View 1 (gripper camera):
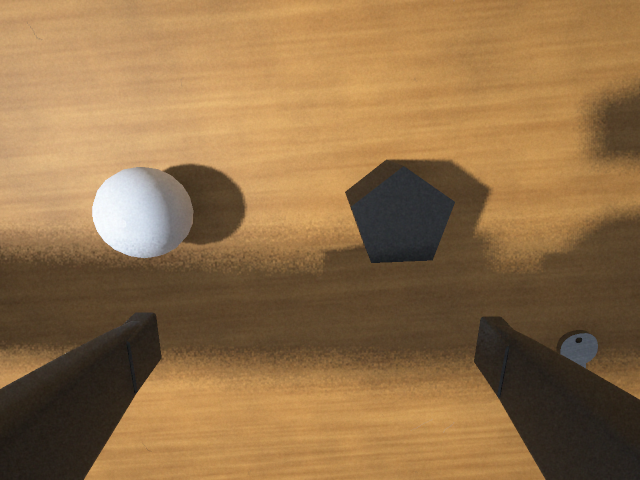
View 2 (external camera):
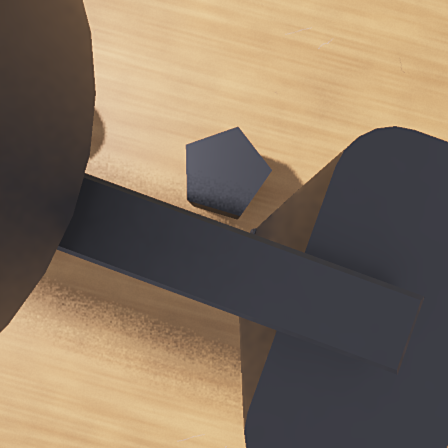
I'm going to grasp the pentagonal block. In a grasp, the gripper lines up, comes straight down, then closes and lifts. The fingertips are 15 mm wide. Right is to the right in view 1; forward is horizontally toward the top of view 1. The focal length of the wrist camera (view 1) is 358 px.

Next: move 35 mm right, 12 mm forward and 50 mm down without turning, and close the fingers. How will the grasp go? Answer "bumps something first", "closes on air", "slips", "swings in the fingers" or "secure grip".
secure grip

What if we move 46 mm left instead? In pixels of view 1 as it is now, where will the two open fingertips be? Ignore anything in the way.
(25, 335) and (342, 339)
